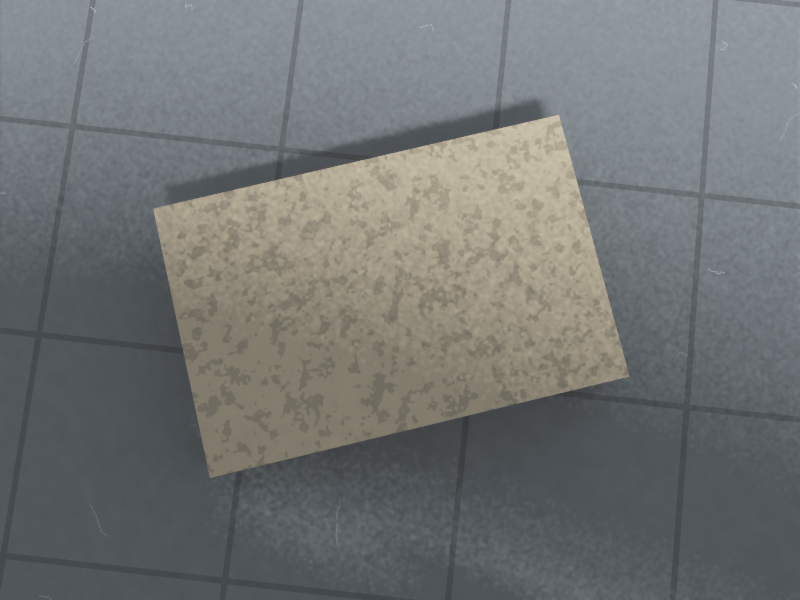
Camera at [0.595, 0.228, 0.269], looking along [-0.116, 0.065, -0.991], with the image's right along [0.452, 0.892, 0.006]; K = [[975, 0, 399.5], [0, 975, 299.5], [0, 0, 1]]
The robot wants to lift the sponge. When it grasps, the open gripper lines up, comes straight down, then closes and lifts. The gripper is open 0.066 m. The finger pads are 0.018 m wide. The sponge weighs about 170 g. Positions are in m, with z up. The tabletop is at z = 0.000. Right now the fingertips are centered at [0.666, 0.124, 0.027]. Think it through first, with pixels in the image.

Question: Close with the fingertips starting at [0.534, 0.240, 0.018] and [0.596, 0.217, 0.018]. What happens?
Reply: Open fingertips: [331, 201] and [356, 453]
Their height above the table: 0.018 m
Way in: a finger hits the sponge at [290, 177].
Answer: A finger hits the sponge on the way in.
